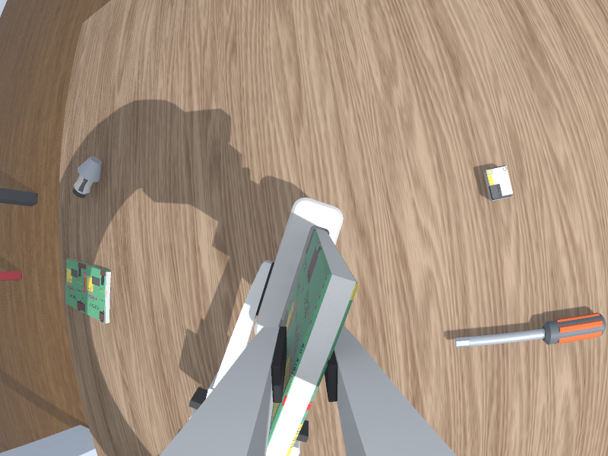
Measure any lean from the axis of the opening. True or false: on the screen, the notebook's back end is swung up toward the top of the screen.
False
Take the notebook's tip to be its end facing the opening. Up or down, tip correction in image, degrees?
Down 6°
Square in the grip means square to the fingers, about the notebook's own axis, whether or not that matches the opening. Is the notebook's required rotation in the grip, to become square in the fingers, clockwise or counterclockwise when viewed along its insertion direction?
Counterclockwise
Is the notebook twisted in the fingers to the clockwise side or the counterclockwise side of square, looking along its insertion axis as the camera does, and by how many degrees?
the clockwise side, 19 degrees
